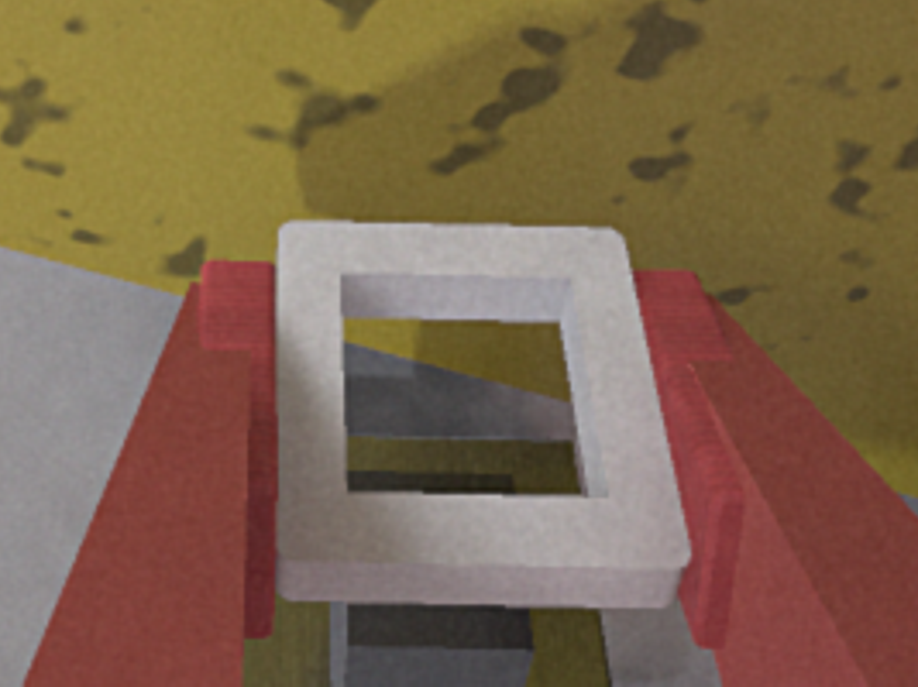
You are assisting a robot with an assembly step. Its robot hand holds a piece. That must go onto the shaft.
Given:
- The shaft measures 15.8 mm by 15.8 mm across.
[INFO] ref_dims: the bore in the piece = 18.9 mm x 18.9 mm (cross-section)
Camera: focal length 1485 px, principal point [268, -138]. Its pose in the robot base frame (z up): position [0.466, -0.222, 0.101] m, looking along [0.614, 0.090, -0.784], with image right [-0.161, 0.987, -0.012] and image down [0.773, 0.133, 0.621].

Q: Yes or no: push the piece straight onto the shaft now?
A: Yes. It's lined up and straight, so push it straight on.
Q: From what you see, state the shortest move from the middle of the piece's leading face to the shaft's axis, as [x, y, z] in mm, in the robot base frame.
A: [0.0, 0.0, 0.0]
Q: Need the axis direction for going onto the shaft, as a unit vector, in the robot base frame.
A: [0.99, 0.14, 0.00]
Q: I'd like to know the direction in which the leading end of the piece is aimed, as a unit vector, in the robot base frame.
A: [0.99, 0.14, 0.00]
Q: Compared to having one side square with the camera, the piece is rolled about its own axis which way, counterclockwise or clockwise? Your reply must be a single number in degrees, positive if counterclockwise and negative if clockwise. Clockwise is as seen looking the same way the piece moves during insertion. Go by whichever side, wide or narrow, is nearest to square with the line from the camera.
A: +14
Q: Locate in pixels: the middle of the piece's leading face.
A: [458, 421]
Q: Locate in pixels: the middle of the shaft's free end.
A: [434, 556]
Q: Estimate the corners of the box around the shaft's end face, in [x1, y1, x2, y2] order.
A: [342, 470, 534, 650]
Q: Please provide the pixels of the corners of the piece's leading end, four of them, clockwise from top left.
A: [276, 265], [609, 272], [678, 611], [273, 602]
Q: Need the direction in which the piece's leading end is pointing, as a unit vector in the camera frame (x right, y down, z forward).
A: [-0.02, 0.78, 0.62]
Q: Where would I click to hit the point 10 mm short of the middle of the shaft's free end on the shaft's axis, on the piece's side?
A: [444, 497]
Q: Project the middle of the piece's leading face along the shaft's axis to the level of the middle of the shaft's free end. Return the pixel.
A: [433, 555]
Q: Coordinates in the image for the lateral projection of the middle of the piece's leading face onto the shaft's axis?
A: [458, 421]
